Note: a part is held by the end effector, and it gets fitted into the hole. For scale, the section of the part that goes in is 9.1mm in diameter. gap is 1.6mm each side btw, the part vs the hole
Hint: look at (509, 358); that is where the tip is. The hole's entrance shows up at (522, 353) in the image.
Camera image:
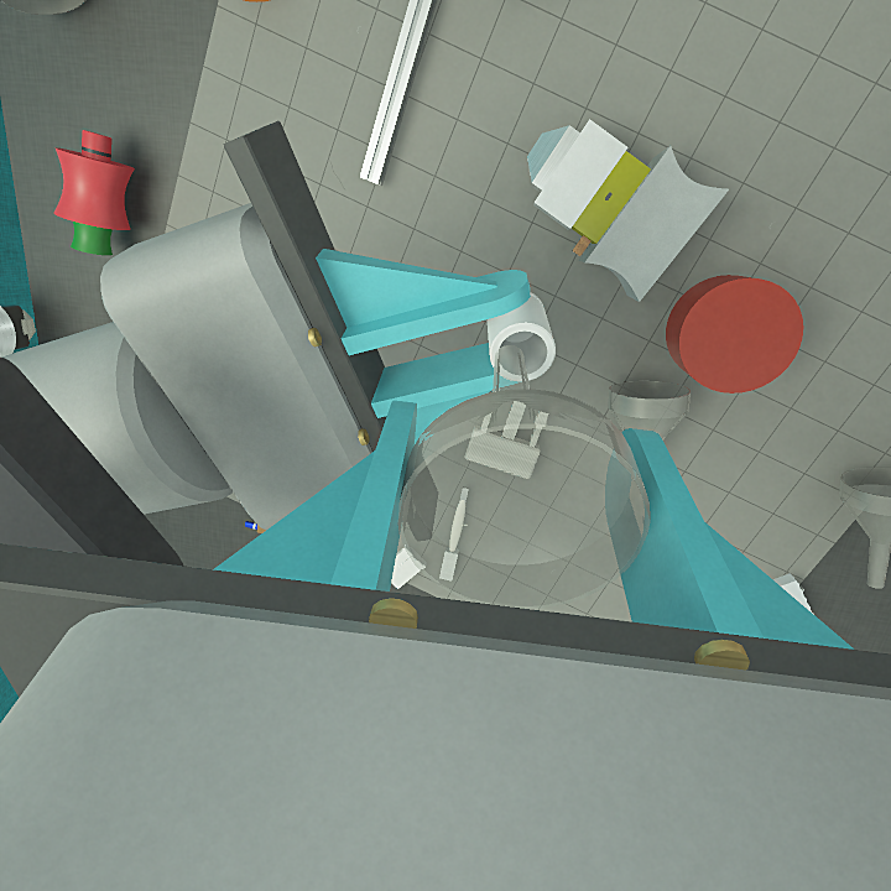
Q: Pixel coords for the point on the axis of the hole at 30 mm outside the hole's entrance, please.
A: (535, 419)

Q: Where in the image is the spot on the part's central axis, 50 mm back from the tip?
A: (517, 483)

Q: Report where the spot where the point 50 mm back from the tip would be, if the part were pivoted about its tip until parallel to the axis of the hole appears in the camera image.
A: (527, 488)

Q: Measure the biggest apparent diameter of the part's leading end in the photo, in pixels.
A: 29 px

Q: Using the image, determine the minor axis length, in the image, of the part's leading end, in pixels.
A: 26 px

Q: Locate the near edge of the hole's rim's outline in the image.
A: (519, 331)

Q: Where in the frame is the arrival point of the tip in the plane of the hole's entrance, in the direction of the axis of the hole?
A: (508, 356)

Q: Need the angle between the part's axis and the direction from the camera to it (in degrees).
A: 26 deg

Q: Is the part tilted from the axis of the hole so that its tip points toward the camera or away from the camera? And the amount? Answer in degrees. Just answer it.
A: away, 2 deg

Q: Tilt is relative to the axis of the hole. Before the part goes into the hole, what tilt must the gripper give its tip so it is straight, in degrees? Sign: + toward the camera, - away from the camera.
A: +2°

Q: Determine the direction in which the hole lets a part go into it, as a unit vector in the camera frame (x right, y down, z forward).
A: [0.04, -0.58, 0.81]

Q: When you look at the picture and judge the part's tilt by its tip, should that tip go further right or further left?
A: The tip should go further left.

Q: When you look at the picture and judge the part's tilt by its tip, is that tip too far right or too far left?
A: The tip is too far right.
